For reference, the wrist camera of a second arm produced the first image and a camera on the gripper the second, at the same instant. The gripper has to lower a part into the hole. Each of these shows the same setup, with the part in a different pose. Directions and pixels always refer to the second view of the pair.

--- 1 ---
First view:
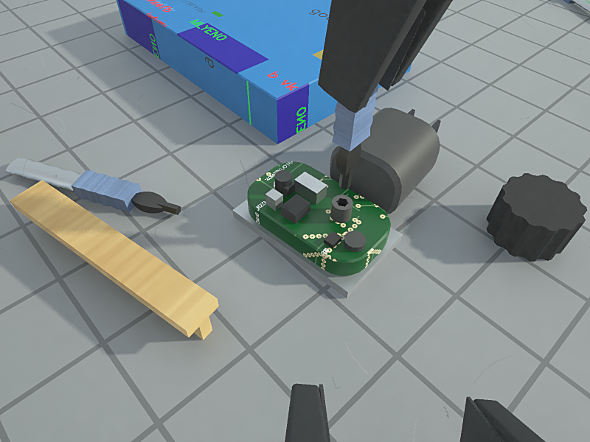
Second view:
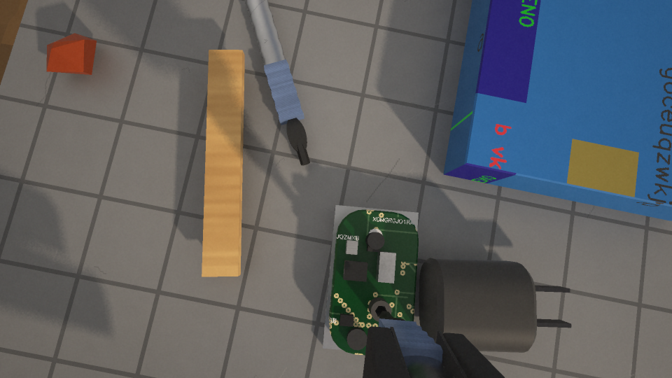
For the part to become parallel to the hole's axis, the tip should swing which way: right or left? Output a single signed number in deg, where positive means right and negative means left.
0

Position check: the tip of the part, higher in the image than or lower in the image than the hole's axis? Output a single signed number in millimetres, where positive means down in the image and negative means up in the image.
0.0

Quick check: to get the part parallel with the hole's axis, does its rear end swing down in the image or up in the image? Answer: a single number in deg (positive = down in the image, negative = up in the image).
0

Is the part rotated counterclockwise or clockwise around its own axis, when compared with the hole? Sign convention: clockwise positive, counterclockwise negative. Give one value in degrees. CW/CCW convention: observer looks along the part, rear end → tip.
0

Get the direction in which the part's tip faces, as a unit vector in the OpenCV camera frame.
[-0.03, 0.12, 0.99]

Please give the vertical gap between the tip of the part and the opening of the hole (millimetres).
8.1 mm

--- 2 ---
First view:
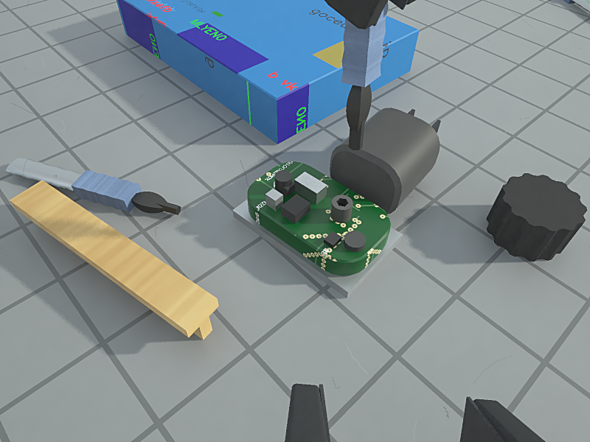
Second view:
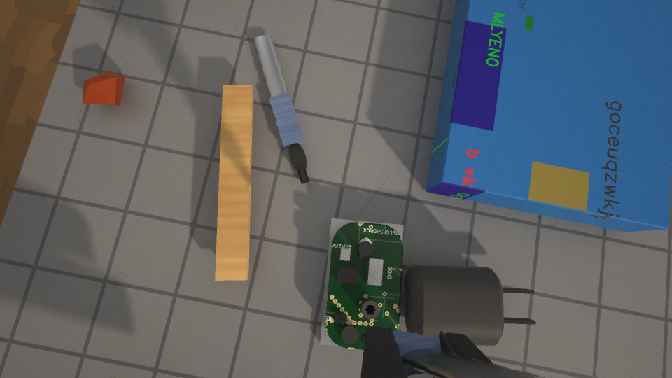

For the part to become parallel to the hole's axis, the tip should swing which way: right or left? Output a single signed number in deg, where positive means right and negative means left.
9

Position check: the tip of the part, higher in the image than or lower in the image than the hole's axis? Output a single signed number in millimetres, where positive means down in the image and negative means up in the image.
4.5

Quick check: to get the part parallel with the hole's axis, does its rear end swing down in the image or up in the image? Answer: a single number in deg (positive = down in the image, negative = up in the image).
8

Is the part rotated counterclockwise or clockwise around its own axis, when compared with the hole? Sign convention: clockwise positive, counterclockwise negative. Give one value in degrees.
-10

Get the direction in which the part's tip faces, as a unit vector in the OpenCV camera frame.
[-0.19, 0.30, 0.94]

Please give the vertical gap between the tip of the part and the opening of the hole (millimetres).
30.4 mm
